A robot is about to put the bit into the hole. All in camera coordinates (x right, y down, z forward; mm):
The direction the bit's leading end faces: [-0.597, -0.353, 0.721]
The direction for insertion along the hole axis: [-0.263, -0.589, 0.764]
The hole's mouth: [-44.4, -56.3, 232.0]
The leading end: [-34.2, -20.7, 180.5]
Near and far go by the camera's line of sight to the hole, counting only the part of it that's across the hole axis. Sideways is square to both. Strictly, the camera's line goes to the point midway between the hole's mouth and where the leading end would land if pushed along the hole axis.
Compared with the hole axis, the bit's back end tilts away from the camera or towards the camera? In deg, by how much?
towards, 7°

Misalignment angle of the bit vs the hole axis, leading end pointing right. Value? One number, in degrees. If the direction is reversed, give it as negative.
-23

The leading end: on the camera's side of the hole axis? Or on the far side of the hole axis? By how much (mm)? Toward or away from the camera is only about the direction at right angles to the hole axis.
camera's side, 4.0 mm

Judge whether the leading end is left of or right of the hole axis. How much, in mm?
left, 6.2 mm
